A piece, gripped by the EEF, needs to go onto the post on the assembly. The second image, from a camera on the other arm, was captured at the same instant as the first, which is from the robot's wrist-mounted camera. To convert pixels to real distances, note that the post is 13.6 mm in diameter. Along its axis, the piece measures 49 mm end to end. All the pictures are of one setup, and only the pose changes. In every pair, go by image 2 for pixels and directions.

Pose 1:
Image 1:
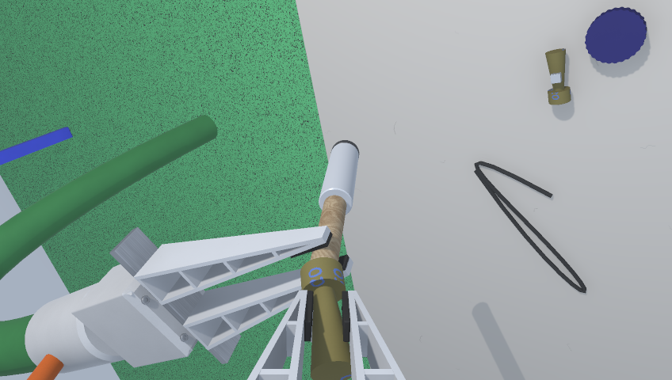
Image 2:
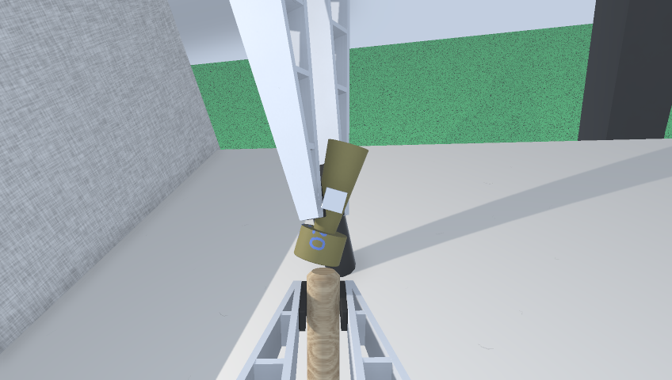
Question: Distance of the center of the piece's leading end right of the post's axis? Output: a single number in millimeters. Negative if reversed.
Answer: -3
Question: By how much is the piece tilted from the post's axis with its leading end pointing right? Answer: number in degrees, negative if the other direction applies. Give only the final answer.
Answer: -16
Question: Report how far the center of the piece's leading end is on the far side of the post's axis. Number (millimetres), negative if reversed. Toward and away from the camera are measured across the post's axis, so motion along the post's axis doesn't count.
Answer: 2
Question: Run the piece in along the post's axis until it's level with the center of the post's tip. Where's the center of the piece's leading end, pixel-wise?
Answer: [316, 269]

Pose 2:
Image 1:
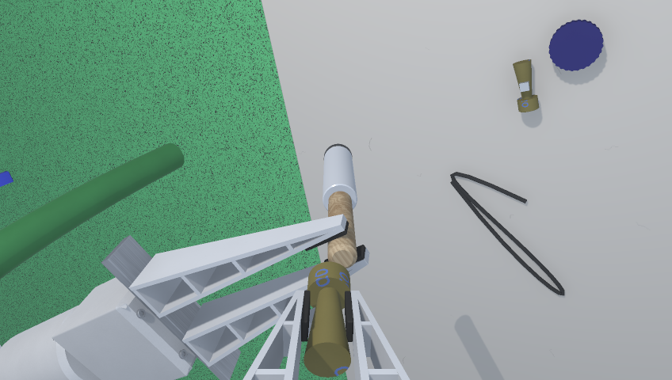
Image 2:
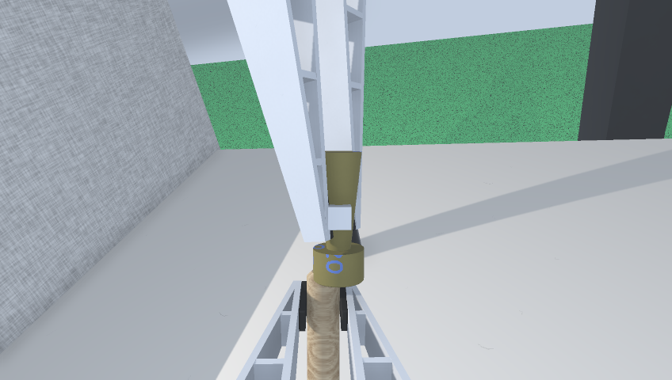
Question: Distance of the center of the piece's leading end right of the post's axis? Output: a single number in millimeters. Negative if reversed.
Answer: 6
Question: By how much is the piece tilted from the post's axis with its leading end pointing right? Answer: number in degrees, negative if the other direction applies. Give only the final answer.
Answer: 0
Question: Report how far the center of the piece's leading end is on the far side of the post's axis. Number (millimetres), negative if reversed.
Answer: -11
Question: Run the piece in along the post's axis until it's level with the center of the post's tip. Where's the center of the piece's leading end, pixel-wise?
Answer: [338, 279]
